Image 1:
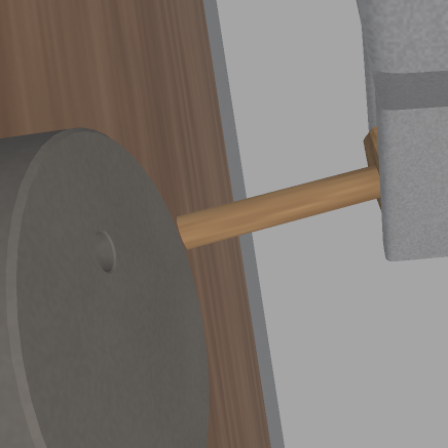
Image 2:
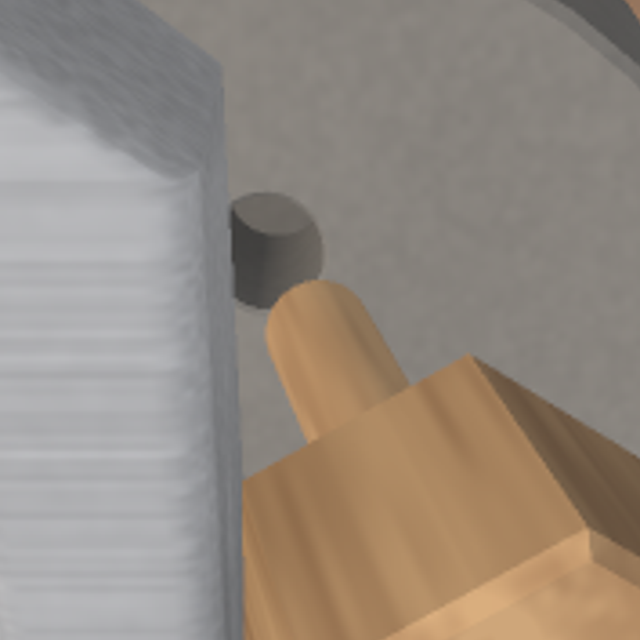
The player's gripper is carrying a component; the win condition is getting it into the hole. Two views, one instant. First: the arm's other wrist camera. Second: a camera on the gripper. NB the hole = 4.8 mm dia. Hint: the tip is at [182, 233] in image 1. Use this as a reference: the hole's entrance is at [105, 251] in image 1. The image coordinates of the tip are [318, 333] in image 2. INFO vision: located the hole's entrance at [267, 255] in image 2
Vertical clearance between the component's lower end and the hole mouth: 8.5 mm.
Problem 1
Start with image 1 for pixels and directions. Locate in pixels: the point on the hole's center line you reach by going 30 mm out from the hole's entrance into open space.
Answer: [359, 212]

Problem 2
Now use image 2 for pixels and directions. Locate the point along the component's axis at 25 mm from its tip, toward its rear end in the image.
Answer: [448, 592]

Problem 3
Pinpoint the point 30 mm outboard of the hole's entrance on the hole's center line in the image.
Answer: [227, 550]

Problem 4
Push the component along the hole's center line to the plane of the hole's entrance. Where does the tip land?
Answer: [322, 267]

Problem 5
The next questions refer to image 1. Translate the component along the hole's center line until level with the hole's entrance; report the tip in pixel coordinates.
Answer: [112, 243]

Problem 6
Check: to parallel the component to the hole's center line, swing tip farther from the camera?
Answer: Yes

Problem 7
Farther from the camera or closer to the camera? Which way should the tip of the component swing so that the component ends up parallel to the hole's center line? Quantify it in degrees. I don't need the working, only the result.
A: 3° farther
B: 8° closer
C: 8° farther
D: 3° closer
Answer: C

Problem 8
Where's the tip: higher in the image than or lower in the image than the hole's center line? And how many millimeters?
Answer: Higher, 0.8 mm

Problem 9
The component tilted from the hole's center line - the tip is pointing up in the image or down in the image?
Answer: Down

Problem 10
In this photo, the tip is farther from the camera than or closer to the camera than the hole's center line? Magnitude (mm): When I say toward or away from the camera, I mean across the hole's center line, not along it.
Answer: Farther, 2.3 mm

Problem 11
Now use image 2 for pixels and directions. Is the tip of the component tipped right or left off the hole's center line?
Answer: Left

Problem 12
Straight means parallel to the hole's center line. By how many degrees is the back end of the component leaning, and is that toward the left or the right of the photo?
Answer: 10°, toward the right.
